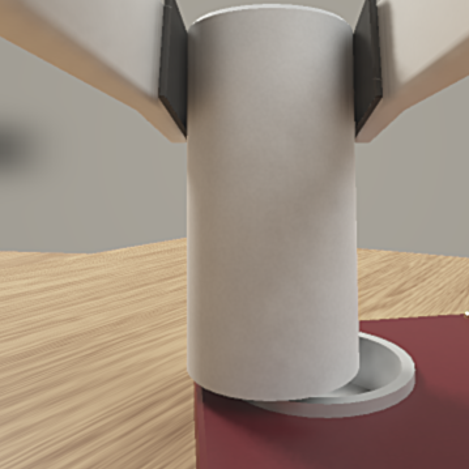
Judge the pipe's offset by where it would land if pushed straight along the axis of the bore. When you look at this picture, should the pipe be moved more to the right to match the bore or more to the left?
right
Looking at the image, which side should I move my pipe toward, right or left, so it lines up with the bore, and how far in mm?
Right, 10.1 mm
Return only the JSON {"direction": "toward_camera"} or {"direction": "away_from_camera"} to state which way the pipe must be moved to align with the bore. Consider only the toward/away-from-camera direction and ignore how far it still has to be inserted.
{"direction": "away_from_camera"}
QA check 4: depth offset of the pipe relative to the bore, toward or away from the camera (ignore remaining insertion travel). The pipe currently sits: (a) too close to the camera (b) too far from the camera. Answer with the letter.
a
